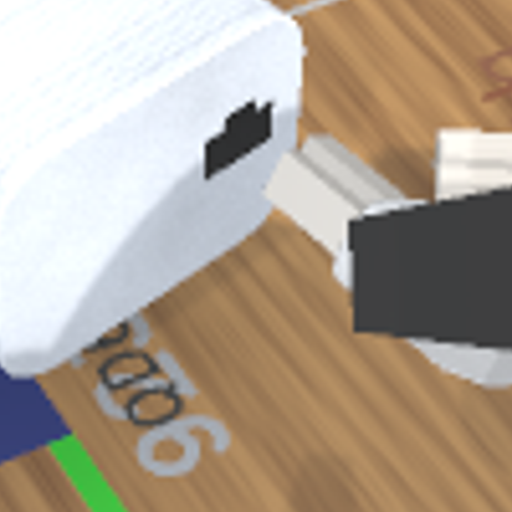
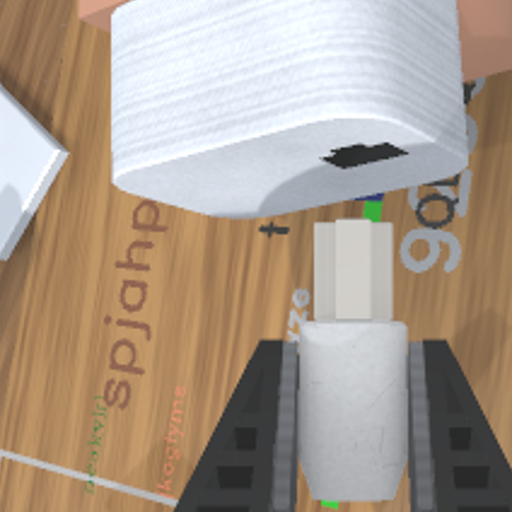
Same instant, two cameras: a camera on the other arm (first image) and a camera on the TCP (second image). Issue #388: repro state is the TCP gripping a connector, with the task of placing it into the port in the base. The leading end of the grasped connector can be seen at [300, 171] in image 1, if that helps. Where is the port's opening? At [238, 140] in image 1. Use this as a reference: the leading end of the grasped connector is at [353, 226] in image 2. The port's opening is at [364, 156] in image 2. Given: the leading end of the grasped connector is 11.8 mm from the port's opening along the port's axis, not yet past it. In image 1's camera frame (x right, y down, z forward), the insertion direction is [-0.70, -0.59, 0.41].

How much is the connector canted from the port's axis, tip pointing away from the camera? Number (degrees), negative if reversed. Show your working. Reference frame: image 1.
If it were straight, the connector would be seen about 62° from end-on
It's seen about 60° from end-on
Its tail end leans 62 - 60 = 2° toward the camera, so its tip points away from the camera
So: 2
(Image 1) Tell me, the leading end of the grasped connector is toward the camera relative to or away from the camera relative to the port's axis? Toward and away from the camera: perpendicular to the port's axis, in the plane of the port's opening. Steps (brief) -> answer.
Image 1: tip at [300, 171], port at [238, 140]
Image 2: tip at [353, 226], port at [364, 156]
Let g be the gap along the axis, d the offset away from image 1's camera, and s the offset downward in image 1
s ≈ -1.6 mm
In image 1 it looks 8.7 mm out along the axis: 0.87 g + 0.5 d = 8.7
In image 2 it looks -2.3 mm across the axis (right is positive): 0.92 d - 0.39 s = -2.3
Solving: g = 11.8 mm, d = -3.2 mm
So: toward
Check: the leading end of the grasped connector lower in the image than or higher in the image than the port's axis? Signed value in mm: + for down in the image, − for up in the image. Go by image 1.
-1.6
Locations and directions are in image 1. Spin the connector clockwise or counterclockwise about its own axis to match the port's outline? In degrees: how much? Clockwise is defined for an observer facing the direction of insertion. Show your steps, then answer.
Across its tip, its midline runs from [285, 199] to [315, 142]
Matched to the port, that would run from [298, 195] to [301, 146]
So it's rolled about 32° clockwise
So: counterclockwise, 32°
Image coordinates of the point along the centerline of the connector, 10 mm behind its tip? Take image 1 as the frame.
[352, 214]
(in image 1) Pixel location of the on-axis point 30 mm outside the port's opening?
[402, 265]
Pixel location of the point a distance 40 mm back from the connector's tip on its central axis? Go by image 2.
[353, 496]
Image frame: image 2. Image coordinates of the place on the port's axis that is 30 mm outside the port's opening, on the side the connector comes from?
[375, 346]
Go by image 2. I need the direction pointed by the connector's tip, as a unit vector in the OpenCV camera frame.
[0.00, -0.99, 0.16]
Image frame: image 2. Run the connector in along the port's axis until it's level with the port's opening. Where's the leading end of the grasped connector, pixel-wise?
[349, 151]
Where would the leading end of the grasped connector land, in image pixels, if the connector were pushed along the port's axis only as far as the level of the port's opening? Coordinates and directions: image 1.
[236, 123]
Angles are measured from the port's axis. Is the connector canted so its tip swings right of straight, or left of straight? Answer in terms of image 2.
Right
